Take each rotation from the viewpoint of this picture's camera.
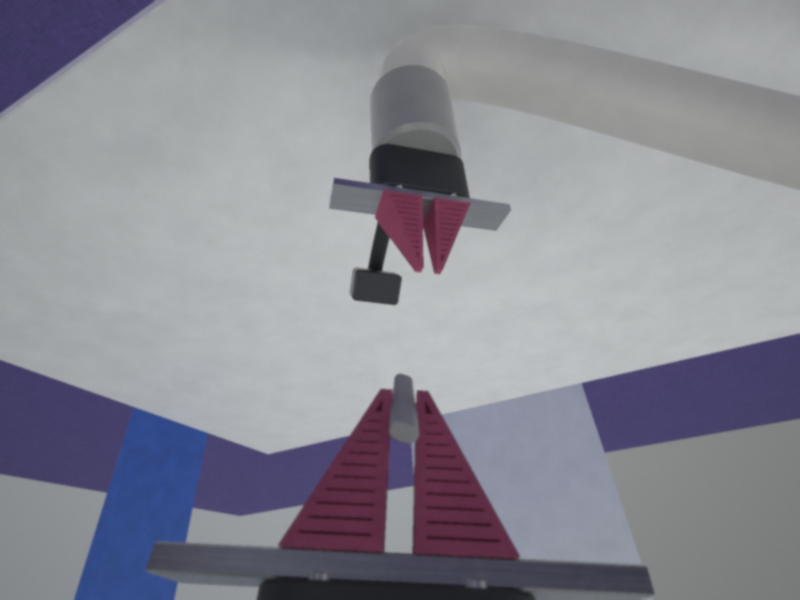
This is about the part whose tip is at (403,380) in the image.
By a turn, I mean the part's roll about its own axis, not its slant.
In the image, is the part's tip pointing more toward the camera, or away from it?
Away
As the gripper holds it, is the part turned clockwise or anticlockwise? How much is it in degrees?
Clockwise, 16°
